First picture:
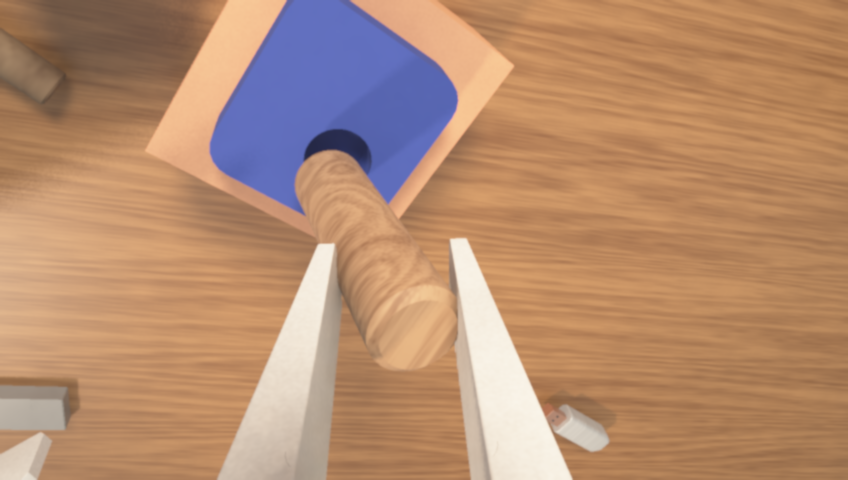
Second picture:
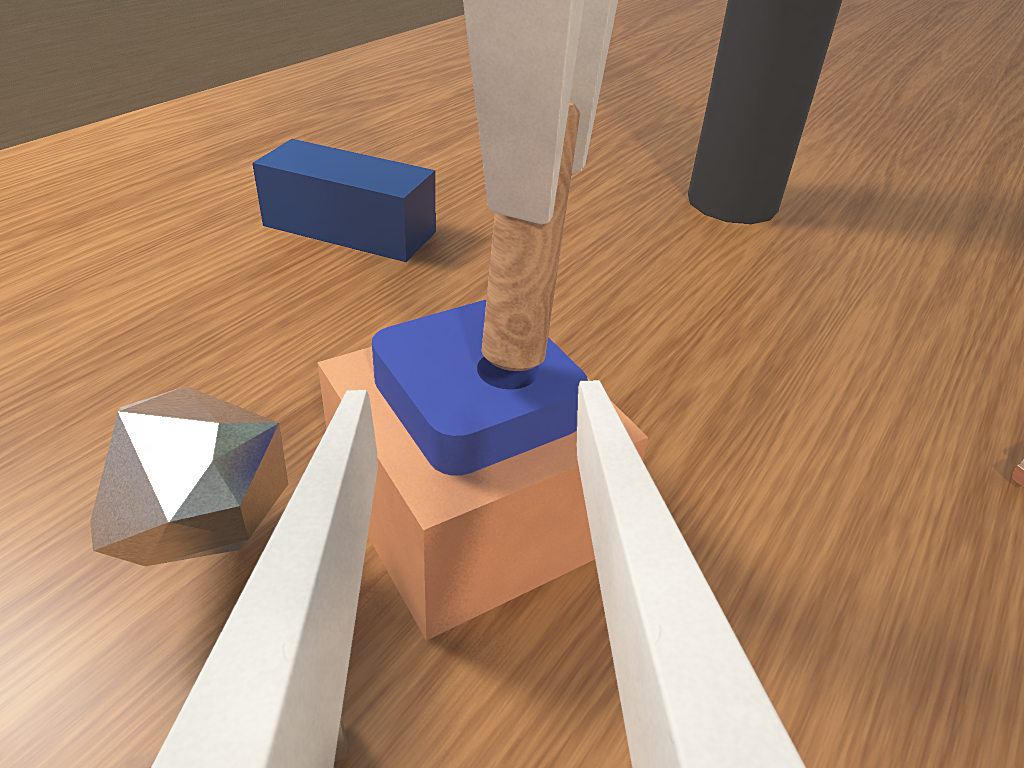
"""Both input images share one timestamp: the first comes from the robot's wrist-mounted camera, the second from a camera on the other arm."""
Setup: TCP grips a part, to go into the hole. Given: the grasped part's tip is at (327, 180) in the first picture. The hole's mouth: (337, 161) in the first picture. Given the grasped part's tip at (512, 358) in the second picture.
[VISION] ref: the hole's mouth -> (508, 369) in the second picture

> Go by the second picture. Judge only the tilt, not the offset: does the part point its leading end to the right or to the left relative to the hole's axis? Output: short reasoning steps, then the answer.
Leading end at (512, 358)
30 mm back along its center line: (523, 267)
If it were straight, that would be at (518, 275)
The difference has a component of 4.3 px to the right
At about 3.47 px/mm, that's 4.3 / 3.47 = 1.2 mm
Its tail end leans asin(1.2 / 30) = 2° that way, so its leading end points to the left
Answer: left

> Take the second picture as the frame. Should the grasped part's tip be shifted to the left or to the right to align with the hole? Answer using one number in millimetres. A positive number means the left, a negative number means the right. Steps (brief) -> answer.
Leading end at (512, 358), hole at (508, 369)
Gap along the axis ≈ 7.6 mm
Pushed straight in, it lands at (511, 377)
Its miss has a component of 3.7 px to the right
Scale that way ≈ 3.14 px/mm
Offset = 3.7 / 3.14 = 1.2 mm
Answer: 1.2

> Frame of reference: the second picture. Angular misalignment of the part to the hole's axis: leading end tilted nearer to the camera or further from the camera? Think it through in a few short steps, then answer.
If it were straight, the part would be seen about 52° from end-on
It's seen about 63° from end-on
Its tail end leans 63 - 52 = 11° further from the camera, so its leading end points nearer to the camera
Answer: nearer

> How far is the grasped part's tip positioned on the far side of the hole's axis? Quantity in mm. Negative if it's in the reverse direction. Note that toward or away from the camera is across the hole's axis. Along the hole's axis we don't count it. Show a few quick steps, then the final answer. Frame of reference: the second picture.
The second picture: leading end at (512, 358), hole at (508, 369)
The first picture: leading end at (327, 180), hole at (337, 161)
Let g be the gap along the axis, d the offset away from the second picture's camera, and s the offset to the right in the second picture
s ≈ 1.2 mm
In the second picture it looks 3.3 mm out along the axis: 0.78 g + 0.62 d = 3.3
In the first picture it looks -3.7 mm across the axis (right is positive): 0.96 d + 0.29 s = -3.7
Solving: g = 7.6 mm, d = -4.2 mm
Answer: -4.2
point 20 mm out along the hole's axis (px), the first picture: (342, 190)
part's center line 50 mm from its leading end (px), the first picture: (378, 266)
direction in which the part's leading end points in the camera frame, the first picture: [-0.35, -0.46, 0.82]
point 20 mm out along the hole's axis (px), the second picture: (511, 317)
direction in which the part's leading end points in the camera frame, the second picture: [-0.11, 0.87, 0.49]
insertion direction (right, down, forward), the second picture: [-0.06, 0.77, 0.64]
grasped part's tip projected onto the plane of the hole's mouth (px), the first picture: (326, 169)

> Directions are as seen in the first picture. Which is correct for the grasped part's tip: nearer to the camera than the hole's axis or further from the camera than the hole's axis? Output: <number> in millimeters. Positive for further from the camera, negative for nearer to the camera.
2.4

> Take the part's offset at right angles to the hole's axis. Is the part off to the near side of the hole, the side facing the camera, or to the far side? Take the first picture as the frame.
far

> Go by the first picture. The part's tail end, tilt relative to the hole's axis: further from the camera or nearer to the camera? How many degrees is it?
nearer, 1 degree
